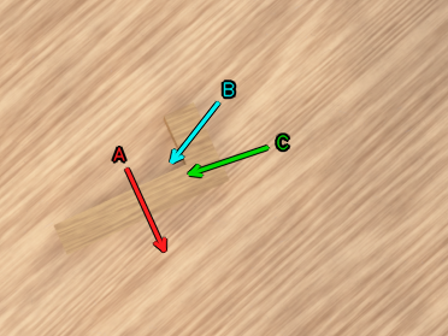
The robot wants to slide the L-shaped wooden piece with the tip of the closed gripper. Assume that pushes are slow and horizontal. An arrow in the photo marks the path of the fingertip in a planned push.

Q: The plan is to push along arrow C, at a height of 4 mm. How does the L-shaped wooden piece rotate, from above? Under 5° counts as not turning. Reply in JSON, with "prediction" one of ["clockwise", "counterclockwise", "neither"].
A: {"prediction": "neither"}
